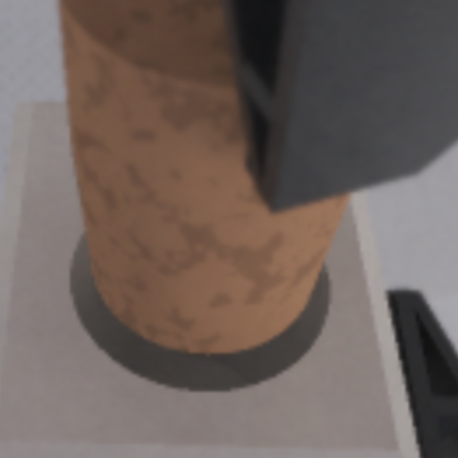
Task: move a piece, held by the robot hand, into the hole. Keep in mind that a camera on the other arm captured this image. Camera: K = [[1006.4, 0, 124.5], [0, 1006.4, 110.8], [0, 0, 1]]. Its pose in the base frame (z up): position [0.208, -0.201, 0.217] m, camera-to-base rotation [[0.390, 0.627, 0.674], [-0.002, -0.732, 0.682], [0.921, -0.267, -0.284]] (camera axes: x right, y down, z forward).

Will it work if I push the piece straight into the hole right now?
Yes. It's lined up and straight, so slide it straight in.
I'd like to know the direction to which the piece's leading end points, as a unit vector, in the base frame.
[0.91, -0.07, -0.40]
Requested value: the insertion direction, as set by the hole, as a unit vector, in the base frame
[0.91, -0.06, -0.41]
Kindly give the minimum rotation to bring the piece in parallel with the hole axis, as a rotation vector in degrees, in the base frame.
[0, 0, 0]
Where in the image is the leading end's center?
(202, 258)
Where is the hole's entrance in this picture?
(199, 276)
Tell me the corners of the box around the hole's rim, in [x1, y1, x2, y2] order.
[70, 181, 330, 391]
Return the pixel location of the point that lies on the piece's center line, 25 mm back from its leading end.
(223, 59)
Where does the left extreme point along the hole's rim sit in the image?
(72, 260)
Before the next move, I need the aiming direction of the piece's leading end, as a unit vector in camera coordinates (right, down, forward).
[-0.02, 0.73, 0.68]
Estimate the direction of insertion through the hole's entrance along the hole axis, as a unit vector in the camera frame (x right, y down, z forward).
[-0.02, 0.72, 0.69]
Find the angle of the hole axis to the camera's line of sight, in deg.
37 deg
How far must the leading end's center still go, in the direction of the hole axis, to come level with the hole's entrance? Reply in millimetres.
3 mm
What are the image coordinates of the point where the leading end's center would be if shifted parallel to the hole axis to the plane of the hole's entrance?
(200, 276)
